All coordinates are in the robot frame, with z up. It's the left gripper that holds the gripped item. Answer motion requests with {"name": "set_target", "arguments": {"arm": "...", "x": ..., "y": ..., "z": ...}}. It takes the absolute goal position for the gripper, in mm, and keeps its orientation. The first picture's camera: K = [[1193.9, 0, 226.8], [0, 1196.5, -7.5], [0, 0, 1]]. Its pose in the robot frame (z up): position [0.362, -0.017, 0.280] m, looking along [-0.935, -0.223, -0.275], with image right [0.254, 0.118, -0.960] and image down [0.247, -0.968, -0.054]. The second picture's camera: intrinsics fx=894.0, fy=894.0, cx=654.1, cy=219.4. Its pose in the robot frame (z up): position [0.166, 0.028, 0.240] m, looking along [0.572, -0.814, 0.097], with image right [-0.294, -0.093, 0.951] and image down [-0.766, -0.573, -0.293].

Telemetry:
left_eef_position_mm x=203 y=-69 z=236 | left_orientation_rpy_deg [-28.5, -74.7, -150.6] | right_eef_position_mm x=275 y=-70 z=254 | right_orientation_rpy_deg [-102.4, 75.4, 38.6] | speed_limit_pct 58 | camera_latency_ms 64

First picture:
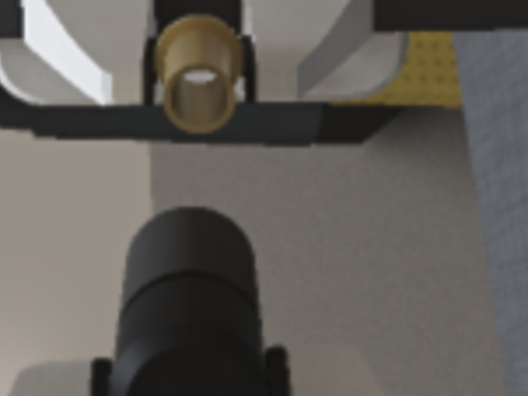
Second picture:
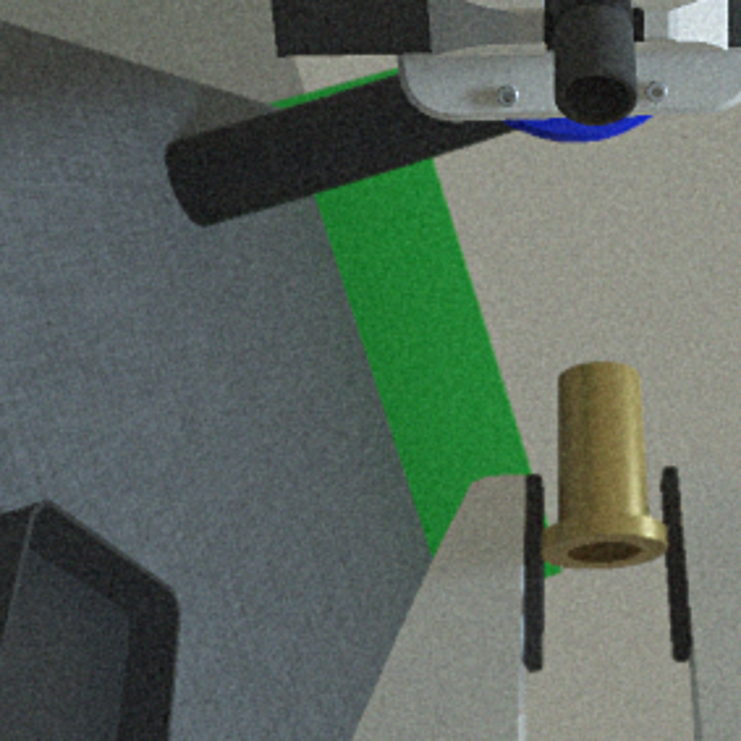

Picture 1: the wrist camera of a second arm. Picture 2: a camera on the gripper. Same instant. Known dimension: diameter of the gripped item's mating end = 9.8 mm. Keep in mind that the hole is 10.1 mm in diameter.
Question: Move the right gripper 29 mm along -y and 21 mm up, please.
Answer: {"name": "set_target", "arguments": {"arm": "right", "x": 275, "y": -99, "z": 275}}
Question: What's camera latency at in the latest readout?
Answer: 64 ms
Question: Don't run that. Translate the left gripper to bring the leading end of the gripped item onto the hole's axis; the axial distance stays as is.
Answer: {"name": "set_target", "arguments": {"arm": "left", "x": 203, "y": -71, "z": 237}}
